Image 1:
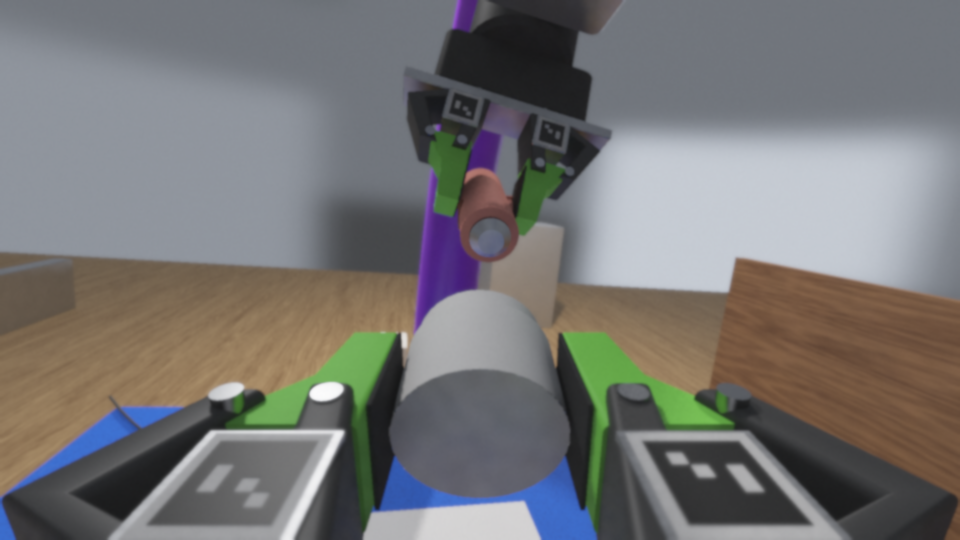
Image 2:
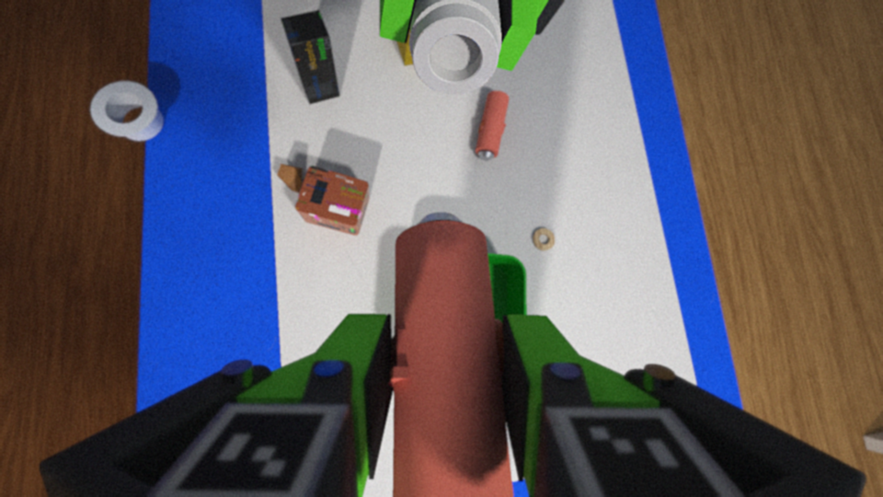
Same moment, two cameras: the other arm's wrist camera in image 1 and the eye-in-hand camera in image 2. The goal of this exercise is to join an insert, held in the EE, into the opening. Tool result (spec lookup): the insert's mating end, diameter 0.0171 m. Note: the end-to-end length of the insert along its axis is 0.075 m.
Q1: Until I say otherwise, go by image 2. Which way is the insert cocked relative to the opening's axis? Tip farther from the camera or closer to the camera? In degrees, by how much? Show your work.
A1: If it were straight, the insert would be seen about 59° from end-on
It's seen about 60° from end-on
Its back end leans 60 - 59 = 1° farther from the camera, so its tip points closer to the camera
=> Closer, 1 degree
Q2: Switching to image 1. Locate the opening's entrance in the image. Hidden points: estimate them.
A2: (480, 342)
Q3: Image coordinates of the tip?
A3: (491, 242)
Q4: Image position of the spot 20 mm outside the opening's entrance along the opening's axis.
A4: (480, 301)
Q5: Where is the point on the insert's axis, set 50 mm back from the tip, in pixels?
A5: (483, 204)
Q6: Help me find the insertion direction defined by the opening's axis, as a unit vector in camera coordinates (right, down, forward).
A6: [0.00, 0.45, -0.89]
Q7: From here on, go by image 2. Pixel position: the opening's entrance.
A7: (455, 60)
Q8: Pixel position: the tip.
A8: (439, 221)
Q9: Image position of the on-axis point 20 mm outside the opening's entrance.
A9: (455, 99)
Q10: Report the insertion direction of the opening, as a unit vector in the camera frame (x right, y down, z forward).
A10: [0.01, -0.89, 0.46]
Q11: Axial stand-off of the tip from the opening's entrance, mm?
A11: 68.2 mm
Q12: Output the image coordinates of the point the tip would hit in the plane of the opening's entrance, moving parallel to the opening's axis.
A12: (442, 60)
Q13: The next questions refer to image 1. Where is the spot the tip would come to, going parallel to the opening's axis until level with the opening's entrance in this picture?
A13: (497, 346)
